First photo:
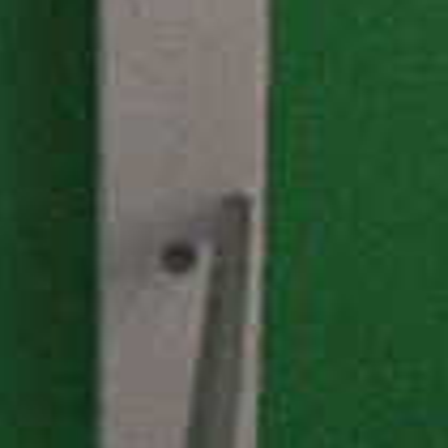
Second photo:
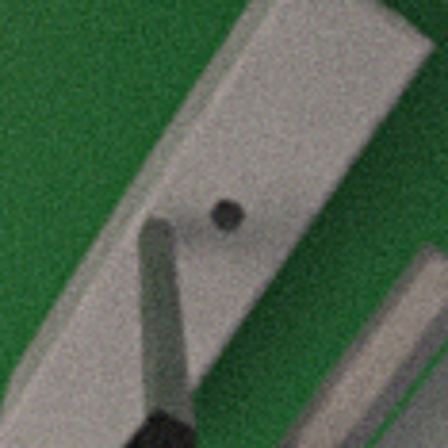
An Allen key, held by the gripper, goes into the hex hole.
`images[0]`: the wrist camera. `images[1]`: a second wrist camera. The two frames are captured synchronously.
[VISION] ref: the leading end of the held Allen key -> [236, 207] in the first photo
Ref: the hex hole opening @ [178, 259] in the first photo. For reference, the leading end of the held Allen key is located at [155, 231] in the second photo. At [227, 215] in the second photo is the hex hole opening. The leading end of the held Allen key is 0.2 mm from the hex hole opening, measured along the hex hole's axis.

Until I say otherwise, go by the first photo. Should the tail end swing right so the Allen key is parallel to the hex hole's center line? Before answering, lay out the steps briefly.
Tip at [236, 207]
50 mm back along its center line: [214, 411]
If it were straight, that would be at [243, 400]
The difference has a component of 28.9 px left
At about 12.51 px/mm, that's 28.9 / 12.51 = 2.3 mm
Its tail end leans asin(2.3 / 50) = 3° that way, so its tip points right
Answer: Yes
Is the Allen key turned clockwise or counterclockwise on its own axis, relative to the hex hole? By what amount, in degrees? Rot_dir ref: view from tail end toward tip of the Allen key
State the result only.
0 degrees
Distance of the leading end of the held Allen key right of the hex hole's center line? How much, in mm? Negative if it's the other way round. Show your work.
Tip at [236, 207], hex hole at [178, 259]
Gap along the axis ≈ 0.2 mm
Pushed straight in, it lands at [236, 207]
Its miss has a component of 56.5 px right
Scale that way ≈ 8.78 px/mm
Offset = 56.5 / 8.78 = 6.4 mm
Answer: 6.4
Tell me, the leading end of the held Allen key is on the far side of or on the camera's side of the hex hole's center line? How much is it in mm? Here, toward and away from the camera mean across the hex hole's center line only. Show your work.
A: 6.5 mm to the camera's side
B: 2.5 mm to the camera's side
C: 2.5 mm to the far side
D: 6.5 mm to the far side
The first photo: tip at [236, 207], hex hole at [178, 259]
The second photo: tip at [155, 231], hex hole at [227, 215]
Let g be the gap along the axis, d the offset away from the first photo's camera, and s the offset to the right in the first photo
s ≈ 6.4 mm
In the first photo it looks -6.3 mm out along the axis: 0.35 g + 0.93 d - 0.05 s = -6.3
In the second photo it looks 1.2 mm out along the axis: 0.29 g - 0.76 d - 0.59 s = 1.2
Solving: g = 0.2 mm, d = -6.5 mm
Answer: A
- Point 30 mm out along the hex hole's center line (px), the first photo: [170, 367]
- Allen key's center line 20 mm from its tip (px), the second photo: [159, 287]
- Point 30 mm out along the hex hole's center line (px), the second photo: [234, 299]
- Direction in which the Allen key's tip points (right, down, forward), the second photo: [-0.05, -0.45, 0.89]
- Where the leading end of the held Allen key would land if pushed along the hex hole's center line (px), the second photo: [155, 231]
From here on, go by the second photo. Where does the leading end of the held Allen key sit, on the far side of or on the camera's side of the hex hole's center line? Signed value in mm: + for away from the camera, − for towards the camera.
2.1
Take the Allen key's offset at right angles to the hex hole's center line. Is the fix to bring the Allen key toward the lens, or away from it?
Toward the lens, 2.1 mm.
